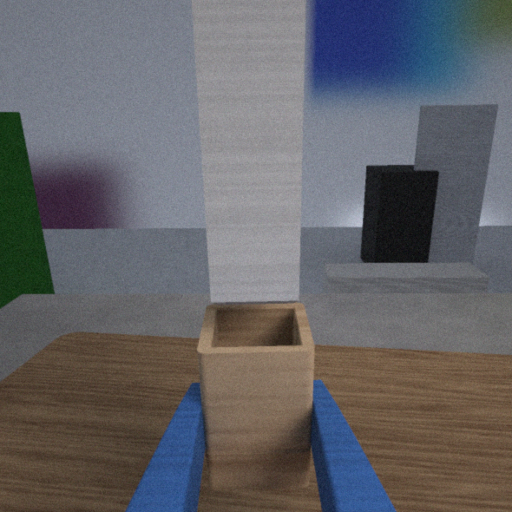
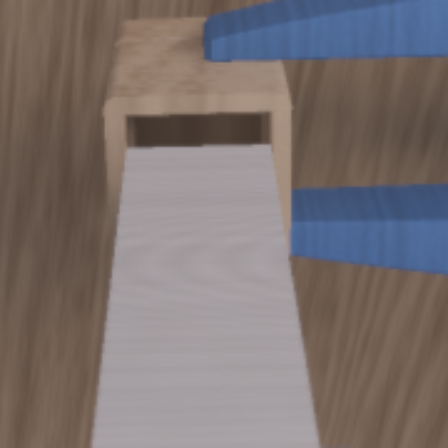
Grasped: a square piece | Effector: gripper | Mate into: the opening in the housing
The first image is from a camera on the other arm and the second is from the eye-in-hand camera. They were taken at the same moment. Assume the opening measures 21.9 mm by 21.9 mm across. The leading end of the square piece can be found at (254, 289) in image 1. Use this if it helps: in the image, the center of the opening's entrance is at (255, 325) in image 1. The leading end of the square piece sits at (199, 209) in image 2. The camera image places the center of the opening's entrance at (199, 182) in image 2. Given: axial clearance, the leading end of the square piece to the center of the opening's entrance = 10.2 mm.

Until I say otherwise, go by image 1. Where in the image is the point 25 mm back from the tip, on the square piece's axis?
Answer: (252, 190)

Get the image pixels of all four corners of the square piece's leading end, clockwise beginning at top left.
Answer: (221, 277), (287, 276), (293, 303), (216, 304)

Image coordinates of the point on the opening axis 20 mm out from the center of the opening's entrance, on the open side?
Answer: (254, 252)

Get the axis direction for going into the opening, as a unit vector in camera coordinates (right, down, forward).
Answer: [0.01, 0.91, 0.41]

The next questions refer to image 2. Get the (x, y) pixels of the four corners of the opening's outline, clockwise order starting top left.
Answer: (124, 117), (270, 113), (270, 245), (131, 248)

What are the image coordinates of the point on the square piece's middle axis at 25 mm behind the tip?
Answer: (201, 285)

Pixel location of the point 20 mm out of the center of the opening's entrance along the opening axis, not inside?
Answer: (200, 236)

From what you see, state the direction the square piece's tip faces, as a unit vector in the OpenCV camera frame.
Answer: [0.01, -0.44, 0.90]

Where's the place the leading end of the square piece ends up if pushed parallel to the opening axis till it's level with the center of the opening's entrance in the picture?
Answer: (199, 182)

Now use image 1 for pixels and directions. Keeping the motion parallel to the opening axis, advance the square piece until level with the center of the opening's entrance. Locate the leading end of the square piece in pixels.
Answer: (255, 325)
